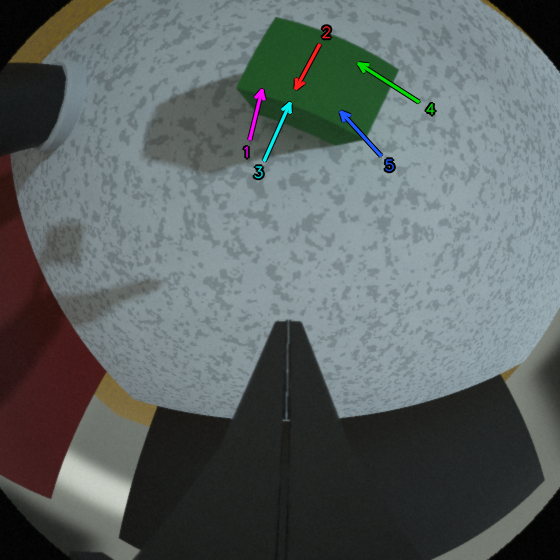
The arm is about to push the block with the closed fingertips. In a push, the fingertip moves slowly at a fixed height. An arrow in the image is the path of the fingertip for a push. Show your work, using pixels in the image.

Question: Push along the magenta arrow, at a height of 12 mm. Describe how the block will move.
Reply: Center of mass: [313, 90]
Path: [249, 139] to [261, 90]
Looking along the push, its line passes 27 mm left of the center of mass.
Pushing on the left turns it clockwise.
Answer: It slides, and turns clockwise by about 40° (seen from above).
